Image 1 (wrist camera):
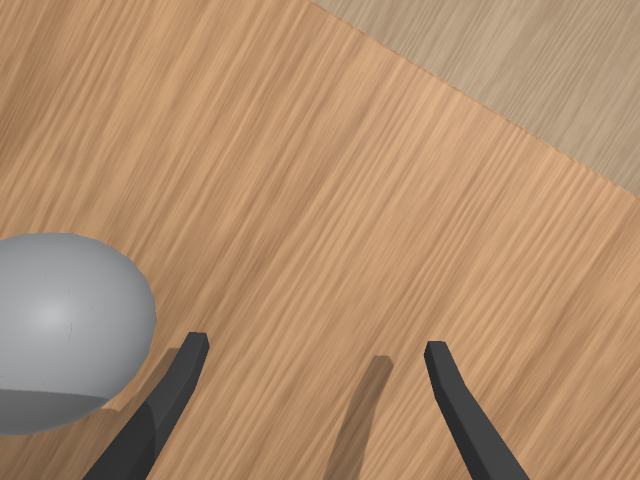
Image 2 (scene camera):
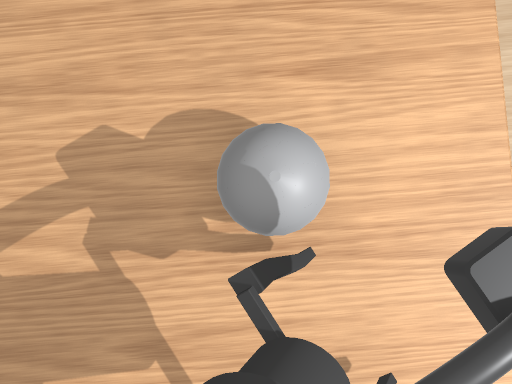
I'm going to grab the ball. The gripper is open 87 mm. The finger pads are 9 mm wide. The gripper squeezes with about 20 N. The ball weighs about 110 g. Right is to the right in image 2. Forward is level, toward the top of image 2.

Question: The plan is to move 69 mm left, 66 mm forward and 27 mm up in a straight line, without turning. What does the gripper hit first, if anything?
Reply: The ball
